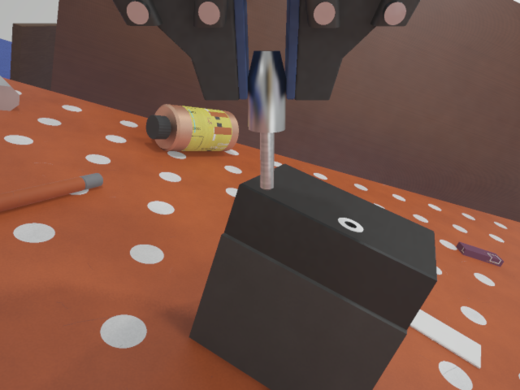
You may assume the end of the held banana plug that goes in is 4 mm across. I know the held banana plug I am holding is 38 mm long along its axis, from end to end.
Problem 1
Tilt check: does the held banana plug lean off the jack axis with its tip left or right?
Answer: Right
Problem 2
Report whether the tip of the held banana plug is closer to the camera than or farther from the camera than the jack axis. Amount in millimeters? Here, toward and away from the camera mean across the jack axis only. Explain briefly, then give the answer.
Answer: Tip at (267,188), jack at (350,224)
Gap along the axis ≈ 6.5 mm
Pushed straight in, it lands at (260,207)
Its miss has a component of 18.6 px closer to the camera
Scale that way ≈ 1.2 px/mm
Offset = 18.6 / 1.2 = 15.5 mm
Answer: Closer, 15.5 mm
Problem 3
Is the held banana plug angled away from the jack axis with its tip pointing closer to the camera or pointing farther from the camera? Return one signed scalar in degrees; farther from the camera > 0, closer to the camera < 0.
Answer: 5
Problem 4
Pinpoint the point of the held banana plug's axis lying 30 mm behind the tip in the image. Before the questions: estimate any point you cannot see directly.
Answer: (266,83)
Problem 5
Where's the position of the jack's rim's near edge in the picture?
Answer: (350,227)
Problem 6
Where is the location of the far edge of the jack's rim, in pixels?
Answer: (350,222)
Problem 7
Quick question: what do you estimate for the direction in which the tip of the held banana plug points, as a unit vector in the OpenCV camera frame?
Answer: [0.00, 0.92, 0.40]
